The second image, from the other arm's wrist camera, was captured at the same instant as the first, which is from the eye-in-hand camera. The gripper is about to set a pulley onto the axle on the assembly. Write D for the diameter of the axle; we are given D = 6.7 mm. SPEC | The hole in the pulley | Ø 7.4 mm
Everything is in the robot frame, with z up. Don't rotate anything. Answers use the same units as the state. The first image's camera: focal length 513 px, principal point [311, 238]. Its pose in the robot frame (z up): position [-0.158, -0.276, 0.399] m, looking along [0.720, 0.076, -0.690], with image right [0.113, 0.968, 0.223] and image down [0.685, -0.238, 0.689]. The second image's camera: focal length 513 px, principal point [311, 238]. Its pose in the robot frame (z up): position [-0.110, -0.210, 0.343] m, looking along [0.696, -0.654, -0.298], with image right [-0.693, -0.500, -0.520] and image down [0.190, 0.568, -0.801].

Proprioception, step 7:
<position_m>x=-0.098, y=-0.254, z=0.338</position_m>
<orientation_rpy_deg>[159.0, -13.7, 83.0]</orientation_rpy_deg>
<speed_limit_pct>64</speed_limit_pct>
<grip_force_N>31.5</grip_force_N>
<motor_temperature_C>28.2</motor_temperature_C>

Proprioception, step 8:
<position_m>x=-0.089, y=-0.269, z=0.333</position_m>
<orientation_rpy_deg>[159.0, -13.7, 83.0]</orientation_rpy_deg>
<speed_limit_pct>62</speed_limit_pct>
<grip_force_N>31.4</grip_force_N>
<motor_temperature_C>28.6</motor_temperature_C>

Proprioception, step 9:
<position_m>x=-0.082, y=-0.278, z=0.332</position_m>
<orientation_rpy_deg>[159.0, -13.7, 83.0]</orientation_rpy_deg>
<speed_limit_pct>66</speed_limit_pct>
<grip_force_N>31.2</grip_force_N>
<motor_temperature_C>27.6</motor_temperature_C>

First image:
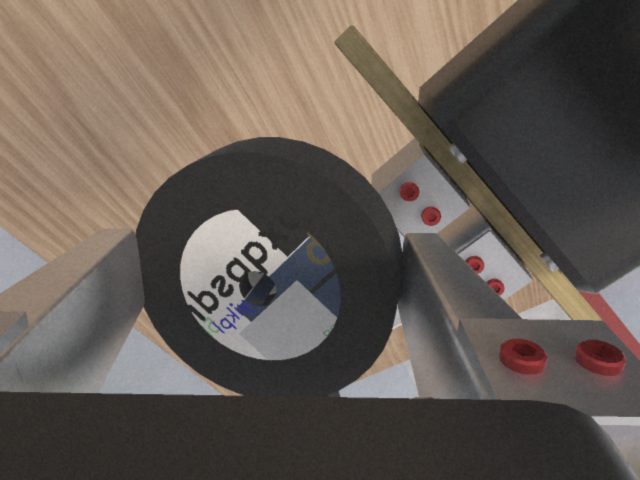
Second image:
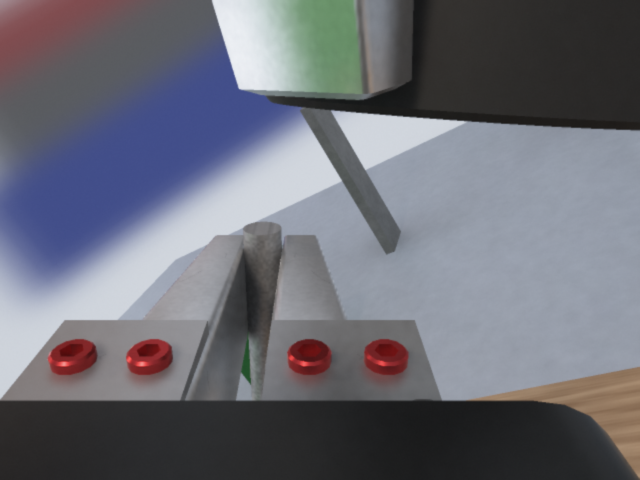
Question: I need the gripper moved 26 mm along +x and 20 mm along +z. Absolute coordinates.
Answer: x=-0.056, y=-0.278, z=0.352
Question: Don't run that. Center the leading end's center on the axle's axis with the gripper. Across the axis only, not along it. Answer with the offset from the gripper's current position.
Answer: x=0.026, y=0.004, z=0.015
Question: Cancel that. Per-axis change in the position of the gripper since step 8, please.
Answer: x=0.007, y=-0.009, z=-0.001
